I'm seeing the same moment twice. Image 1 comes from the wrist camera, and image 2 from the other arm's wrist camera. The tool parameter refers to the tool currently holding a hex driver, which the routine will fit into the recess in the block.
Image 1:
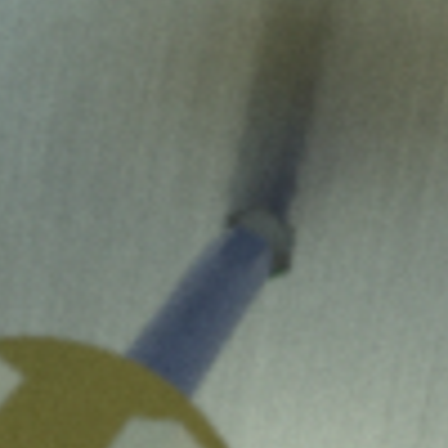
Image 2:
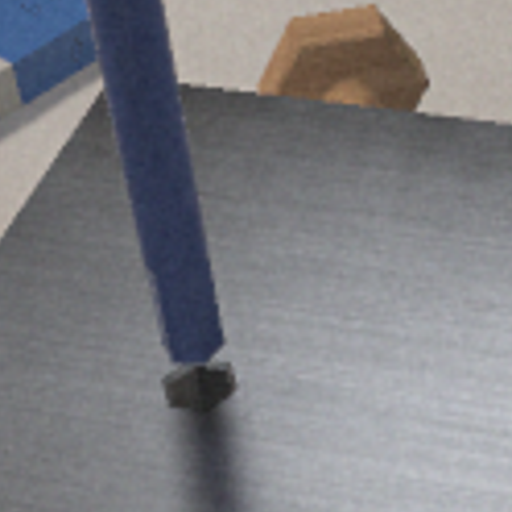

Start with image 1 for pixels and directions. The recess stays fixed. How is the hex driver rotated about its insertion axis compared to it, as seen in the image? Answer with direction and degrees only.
counterclockwise 12 degrees
